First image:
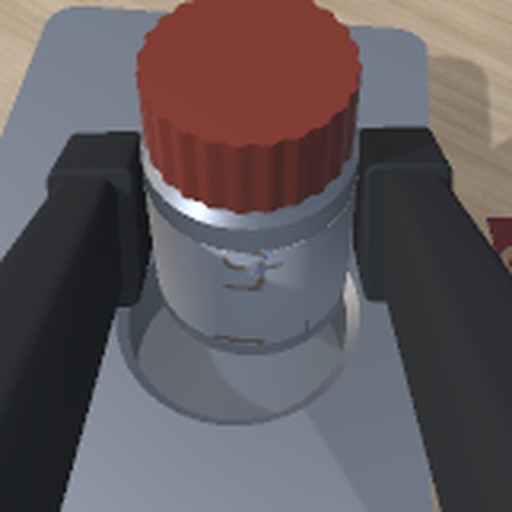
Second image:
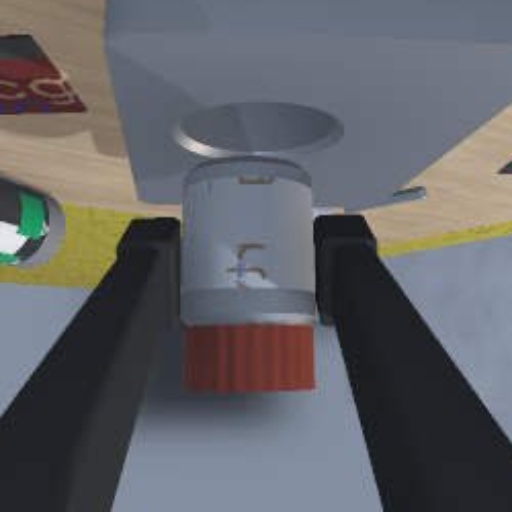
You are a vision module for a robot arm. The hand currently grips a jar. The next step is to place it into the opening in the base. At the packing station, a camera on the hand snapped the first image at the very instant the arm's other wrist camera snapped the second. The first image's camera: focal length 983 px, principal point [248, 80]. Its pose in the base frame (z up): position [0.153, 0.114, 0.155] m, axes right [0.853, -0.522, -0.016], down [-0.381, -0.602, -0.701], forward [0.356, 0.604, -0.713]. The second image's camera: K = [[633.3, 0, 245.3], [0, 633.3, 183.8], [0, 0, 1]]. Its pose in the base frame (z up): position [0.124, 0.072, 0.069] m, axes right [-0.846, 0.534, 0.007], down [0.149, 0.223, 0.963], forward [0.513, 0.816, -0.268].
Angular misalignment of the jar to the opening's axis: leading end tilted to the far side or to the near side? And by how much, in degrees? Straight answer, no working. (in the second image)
0 degrees
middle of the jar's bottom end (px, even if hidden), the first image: [252, 277]
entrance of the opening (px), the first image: [237, 308]
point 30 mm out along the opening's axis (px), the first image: [232, 188]
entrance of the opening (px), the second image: [258, 135]
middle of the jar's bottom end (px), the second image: [247, 172]
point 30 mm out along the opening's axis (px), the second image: [259, 269]
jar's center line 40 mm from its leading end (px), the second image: [248, 361]
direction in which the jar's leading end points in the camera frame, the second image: [-0.01, -0.96, 0.27]
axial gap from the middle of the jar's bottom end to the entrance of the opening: 8.7 mm
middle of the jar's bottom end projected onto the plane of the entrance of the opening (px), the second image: [247, 135]
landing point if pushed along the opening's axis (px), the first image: [253, 308]
